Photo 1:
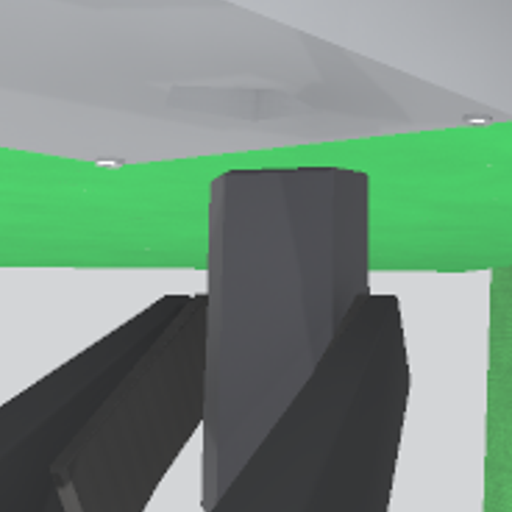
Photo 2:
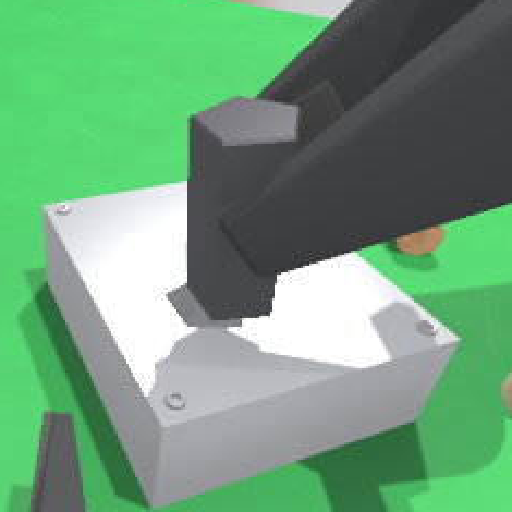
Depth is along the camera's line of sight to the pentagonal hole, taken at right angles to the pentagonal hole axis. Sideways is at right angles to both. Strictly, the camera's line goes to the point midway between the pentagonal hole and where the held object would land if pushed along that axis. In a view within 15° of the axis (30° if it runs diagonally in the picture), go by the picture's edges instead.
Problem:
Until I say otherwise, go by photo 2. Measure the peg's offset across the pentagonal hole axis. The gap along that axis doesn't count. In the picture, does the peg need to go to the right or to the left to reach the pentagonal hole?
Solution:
It needs to go to the left.

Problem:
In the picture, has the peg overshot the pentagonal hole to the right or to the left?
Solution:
It has overshot to the right.

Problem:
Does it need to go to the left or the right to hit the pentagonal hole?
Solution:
left

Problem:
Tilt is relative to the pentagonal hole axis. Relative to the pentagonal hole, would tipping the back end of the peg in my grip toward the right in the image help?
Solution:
Yes

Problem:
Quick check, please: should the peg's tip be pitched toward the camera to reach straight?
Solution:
Yes

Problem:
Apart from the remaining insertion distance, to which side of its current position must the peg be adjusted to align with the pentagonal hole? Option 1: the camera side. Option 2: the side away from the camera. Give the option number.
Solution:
2
